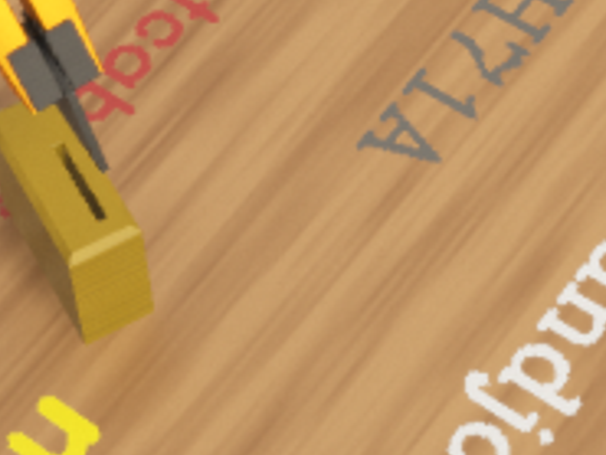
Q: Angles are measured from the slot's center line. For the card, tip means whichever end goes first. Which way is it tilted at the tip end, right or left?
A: right
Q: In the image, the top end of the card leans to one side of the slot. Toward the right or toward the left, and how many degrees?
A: Toward the left, 8°
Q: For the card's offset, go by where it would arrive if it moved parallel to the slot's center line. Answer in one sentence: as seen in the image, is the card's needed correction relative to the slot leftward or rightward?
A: Its needed correction is leftward.
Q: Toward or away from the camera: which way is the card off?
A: Toward the camera
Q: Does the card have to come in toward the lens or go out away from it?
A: out
